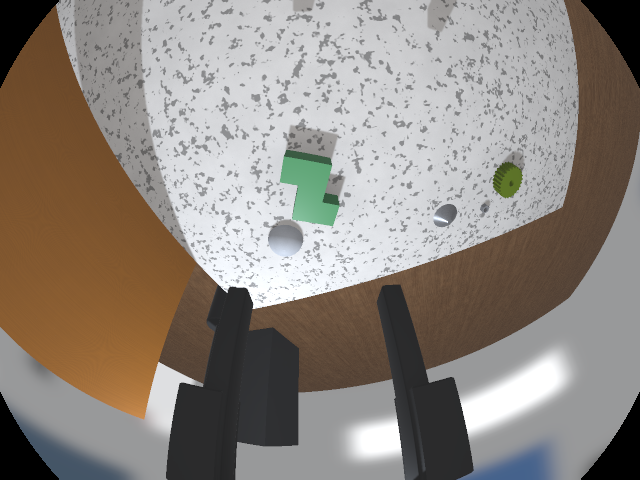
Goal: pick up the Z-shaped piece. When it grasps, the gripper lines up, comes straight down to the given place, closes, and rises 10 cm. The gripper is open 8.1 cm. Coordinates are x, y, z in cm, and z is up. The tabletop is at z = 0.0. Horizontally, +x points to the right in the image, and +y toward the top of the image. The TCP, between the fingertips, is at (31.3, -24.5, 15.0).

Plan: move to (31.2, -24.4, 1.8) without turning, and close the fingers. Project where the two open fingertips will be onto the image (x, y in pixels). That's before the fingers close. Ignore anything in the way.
(275, 195) and (349, 194)

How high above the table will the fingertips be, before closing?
1.8 cm

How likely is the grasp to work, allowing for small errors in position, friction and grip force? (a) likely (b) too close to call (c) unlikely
a

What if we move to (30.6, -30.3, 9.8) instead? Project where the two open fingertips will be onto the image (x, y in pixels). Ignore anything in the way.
(266, 288) and (349, 287)

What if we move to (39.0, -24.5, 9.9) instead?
(361, 242) and (447, 240)

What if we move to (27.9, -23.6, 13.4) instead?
(207, 268) and (325, 269)

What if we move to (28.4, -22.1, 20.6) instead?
(164, 359) and (346, 375)

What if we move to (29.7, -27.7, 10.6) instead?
(250, 277) and (343, 276)

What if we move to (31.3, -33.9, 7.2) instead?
(280, 289) and (349, 288)

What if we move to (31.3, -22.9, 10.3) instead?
(258, 231) and (369, 230)

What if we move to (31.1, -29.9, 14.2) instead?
(265, 326) and (362, 324)
